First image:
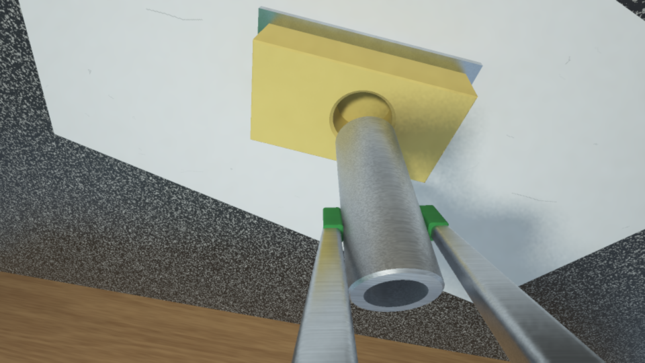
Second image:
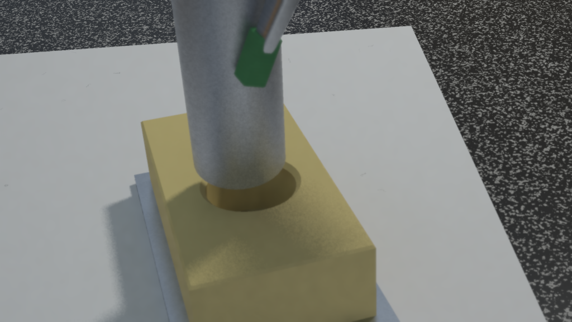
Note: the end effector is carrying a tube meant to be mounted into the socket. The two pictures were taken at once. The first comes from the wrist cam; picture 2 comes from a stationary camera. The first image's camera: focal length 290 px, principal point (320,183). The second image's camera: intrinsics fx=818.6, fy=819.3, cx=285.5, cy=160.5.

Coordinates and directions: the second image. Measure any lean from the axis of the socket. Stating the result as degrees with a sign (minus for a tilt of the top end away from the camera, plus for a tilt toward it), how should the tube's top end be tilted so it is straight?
-10°
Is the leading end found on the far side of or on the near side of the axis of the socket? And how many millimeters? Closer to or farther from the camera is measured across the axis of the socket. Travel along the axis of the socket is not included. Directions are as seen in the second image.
5 mm to the near side
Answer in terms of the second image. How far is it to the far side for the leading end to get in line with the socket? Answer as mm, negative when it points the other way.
+5
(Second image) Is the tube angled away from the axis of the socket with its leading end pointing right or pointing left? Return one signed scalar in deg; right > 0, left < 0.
-1
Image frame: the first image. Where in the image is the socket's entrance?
(361,121)
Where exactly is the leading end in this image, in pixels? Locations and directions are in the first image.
(365,142)
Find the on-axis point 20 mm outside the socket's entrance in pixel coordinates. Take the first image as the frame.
(360,140)
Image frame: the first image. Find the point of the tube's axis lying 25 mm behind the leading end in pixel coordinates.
(371,172)
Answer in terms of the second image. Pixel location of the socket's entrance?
(250,182)
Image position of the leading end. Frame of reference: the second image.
(239,157)
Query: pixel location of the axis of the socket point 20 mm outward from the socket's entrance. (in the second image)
(246,138)
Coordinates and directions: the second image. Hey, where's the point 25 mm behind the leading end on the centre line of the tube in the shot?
(235,104)
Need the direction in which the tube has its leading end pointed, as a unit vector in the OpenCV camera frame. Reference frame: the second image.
[0.03, 0.75, 0.66]
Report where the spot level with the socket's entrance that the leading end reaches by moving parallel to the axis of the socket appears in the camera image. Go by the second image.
(242,189)
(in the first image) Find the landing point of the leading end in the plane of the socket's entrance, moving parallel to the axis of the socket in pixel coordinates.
(366,128)
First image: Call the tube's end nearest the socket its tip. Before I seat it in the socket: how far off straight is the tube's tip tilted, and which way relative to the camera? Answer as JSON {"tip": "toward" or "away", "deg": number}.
{"tip": "toward", "deg": 3}
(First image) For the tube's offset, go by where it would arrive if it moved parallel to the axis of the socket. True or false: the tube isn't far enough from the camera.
False
